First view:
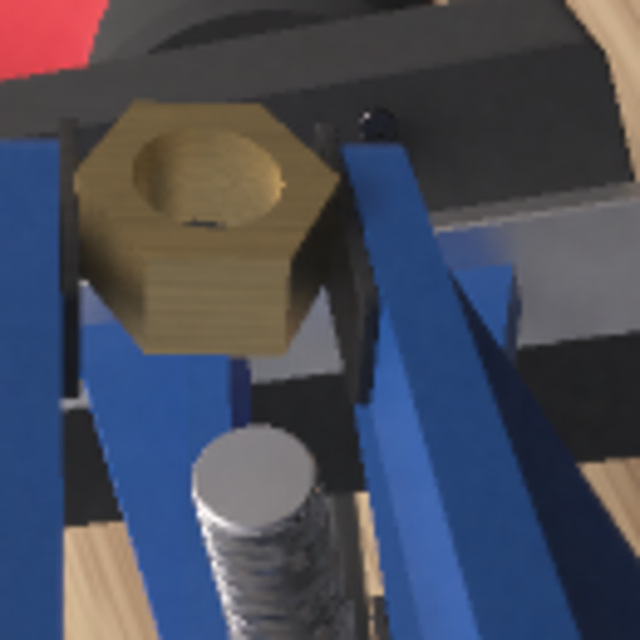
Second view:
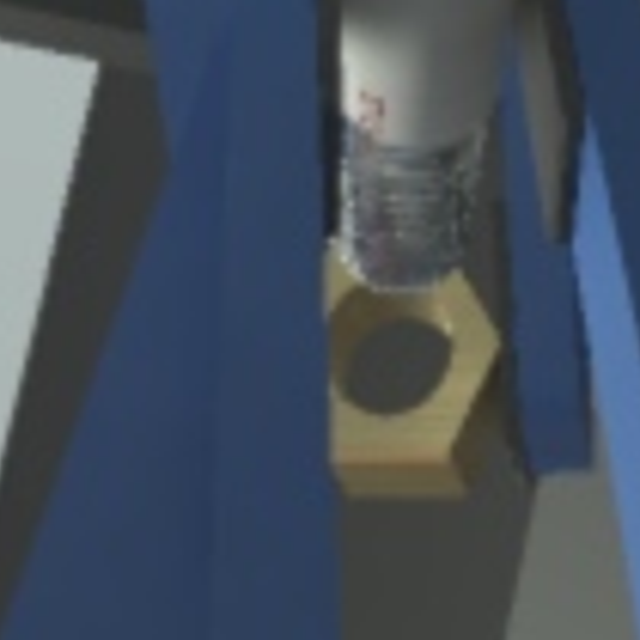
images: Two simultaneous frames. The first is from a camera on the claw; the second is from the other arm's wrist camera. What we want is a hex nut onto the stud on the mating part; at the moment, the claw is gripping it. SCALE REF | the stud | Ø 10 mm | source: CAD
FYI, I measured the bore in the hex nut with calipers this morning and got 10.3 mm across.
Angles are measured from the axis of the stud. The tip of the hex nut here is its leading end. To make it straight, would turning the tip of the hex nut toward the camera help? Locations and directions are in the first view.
Yes
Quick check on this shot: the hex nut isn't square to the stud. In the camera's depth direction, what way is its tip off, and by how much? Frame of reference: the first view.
Away from the camera, 3°
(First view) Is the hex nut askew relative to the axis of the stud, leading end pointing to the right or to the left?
left
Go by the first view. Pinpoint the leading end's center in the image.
x=202, y=270
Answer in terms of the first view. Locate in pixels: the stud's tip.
x=253, y=474
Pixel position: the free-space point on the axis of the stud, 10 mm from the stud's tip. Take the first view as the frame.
x=227, y=372
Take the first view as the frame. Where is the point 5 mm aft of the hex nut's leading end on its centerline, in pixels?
x=204, y=215
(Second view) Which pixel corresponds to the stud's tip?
x=398, y=227
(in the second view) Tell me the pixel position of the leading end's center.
x=386, y=344
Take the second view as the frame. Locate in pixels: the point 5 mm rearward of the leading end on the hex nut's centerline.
x=398, y=368
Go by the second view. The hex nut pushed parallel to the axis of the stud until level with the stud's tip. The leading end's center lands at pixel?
x=398, y=226
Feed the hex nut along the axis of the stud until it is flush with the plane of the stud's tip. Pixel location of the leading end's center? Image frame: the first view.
x=254, y=475
